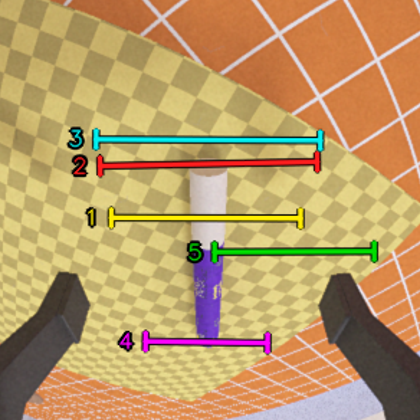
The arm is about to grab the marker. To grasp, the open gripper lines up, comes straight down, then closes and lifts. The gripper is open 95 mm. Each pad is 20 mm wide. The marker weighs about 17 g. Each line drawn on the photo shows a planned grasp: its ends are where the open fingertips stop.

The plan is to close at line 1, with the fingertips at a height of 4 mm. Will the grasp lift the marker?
Yes.
